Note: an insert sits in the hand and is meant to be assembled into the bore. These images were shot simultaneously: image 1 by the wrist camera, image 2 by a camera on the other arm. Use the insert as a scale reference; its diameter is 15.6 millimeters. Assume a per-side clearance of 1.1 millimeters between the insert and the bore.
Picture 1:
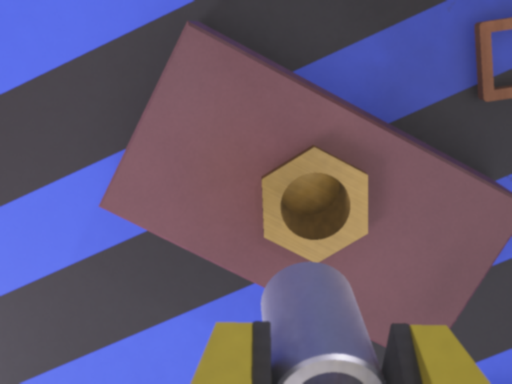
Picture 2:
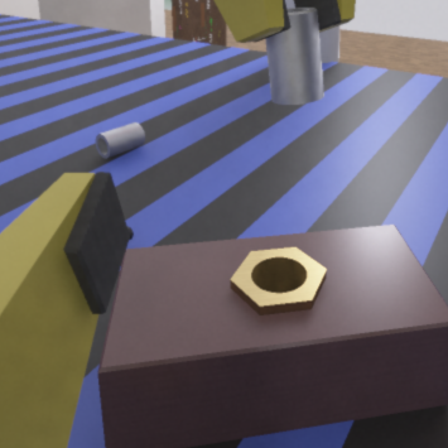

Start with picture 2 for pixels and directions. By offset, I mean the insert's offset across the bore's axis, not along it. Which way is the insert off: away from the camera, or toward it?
away
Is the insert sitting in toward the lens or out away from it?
out
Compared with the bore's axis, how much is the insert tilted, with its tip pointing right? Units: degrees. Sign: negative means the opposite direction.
6
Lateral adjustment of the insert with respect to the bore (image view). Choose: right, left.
Left
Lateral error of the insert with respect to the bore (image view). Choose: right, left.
Right
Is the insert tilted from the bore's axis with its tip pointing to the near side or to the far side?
Near side
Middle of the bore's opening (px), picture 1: x=315, y=206
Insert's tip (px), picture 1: x=307, y=303
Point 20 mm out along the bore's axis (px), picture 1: x=323, y=231
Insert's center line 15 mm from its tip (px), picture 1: x=319, y=356
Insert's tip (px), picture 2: x=297, y=97
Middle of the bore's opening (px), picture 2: x=279, y=274
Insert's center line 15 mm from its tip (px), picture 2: x=293, y=47
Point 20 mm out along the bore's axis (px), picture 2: x=280, y=218
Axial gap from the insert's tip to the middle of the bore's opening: 57.9 mm
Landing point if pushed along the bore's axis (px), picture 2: x=294, y=266
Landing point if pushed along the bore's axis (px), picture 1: x=290, y=207
